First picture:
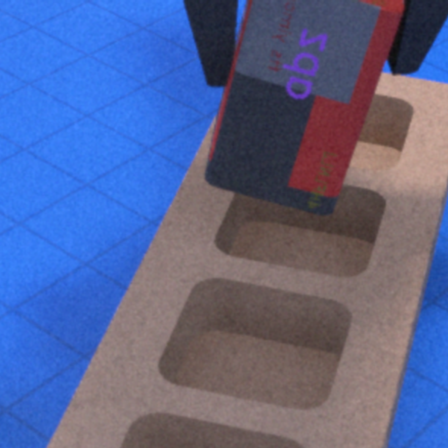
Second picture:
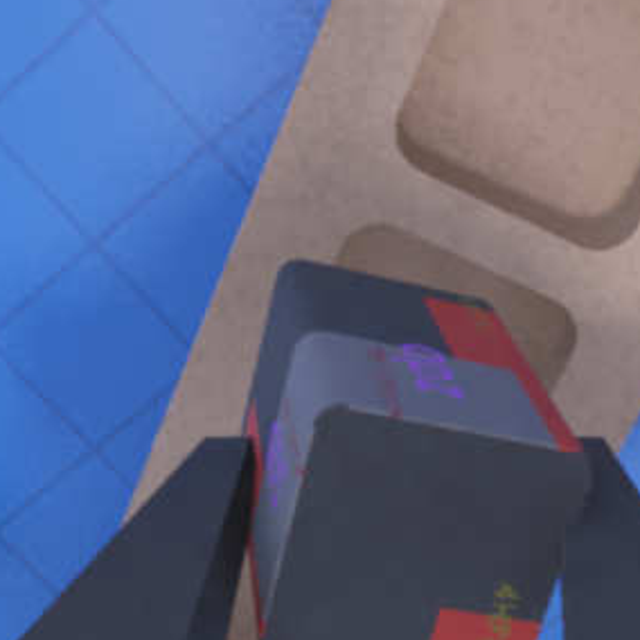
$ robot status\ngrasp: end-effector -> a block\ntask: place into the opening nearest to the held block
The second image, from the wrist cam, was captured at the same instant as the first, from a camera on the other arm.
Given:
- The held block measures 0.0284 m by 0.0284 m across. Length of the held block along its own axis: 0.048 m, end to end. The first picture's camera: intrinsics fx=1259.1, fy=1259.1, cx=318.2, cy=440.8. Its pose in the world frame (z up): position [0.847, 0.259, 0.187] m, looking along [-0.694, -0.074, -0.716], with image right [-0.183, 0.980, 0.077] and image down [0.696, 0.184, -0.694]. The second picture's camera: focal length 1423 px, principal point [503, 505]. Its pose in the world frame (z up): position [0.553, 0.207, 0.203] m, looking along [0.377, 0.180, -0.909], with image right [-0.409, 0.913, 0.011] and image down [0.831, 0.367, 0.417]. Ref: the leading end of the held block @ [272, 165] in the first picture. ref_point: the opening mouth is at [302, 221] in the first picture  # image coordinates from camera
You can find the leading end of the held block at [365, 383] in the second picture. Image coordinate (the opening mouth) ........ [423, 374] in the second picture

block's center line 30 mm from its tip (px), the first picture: [309, 43]
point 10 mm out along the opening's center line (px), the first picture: [305, 183]
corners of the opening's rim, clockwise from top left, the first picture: [246, 166], [389, 192], [363, 281], [208, 251]
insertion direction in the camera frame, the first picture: [-0.08, 0.69, 0.72]
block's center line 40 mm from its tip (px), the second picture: [413, 523]
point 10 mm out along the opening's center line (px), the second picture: [420, 400]
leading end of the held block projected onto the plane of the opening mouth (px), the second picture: [373, 351]
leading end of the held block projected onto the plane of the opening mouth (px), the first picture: [269, 214]
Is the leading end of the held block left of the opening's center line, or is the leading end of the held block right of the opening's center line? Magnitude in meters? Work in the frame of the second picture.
left, 0.0073 m
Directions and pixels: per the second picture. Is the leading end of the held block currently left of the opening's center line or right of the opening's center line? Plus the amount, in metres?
left, 0.0073 m
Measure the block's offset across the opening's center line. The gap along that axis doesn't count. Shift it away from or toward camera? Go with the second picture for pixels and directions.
Away
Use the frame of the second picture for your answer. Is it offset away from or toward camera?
Toward
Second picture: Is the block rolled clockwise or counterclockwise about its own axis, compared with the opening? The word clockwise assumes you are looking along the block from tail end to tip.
counterclockwise
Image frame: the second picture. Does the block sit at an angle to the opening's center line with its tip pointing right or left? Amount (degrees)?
left, 12°
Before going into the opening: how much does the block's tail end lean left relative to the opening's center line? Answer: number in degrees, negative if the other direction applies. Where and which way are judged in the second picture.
-12
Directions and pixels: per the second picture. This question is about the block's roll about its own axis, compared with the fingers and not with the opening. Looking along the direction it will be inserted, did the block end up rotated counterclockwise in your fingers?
No
